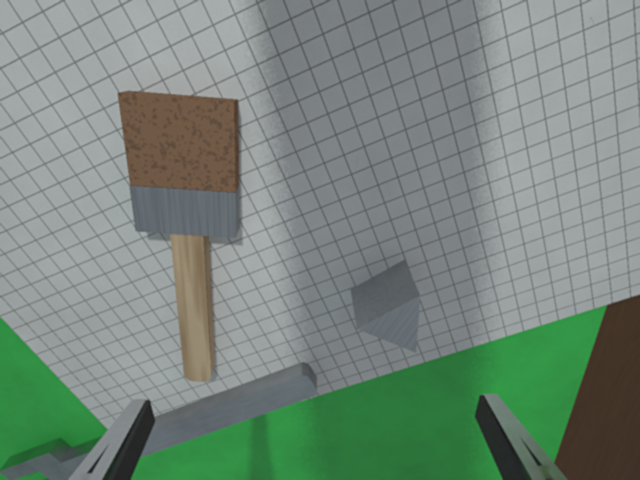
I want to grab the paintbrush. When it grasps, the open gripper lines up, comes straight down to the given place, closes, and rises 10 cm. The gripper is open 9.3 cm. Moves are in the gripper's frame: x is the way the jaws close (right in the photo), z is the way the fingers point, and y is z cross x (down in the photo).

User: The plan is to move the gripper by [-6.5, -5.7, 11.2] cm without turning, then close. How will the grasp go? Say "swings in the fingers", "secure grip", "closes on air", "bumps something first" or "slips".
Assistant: closes on air

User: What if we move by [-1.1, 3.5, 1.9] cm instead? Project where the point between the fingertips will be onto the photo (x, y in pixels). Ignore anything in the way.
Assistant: [287, 434]

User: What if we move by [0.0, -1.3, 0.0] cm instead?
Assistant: [315, 373]

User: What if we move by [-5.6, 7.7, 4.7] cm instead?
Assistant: [199, 443]
